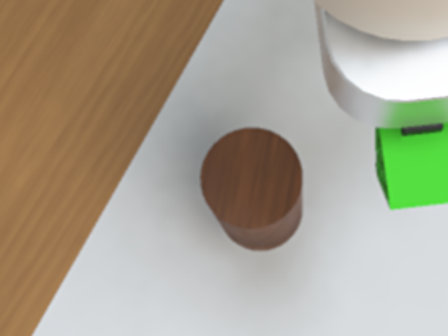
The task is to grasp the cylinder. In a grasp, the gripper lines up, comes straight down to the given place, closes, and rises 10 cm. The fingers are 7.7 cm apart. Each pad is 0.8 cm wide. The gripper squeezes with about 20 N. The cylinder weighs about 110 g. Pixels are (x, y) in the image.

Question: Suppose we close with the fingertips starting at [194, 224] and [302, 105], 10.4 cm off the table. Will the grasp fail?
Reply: Yes
